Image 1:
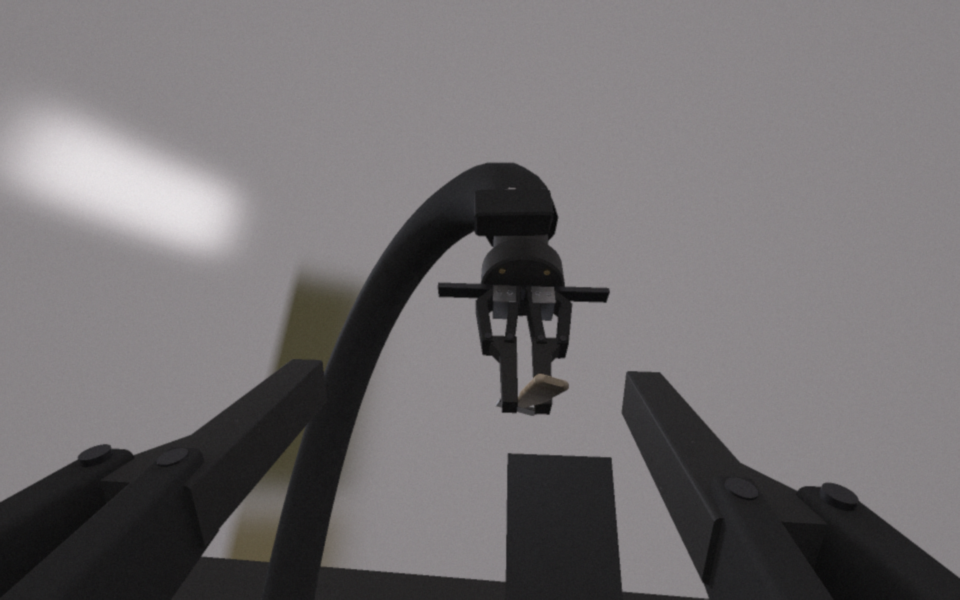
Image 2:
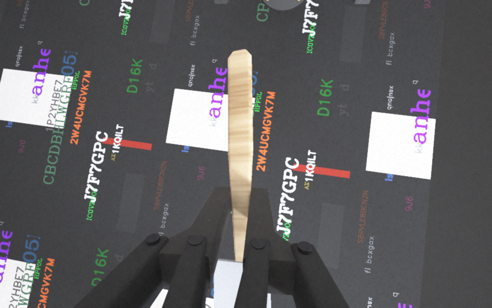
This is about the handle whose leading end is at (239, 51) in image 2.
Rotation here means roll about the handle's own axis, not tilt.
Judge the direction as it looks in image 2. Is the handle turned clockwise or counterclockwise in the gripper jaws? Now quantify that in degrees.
12 degrees counterclockwise
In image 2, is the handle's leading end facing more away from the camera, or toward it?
Away
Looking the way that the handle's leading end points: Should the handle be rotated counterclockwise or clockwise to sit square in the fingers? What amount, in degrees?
12 degrees clockwise
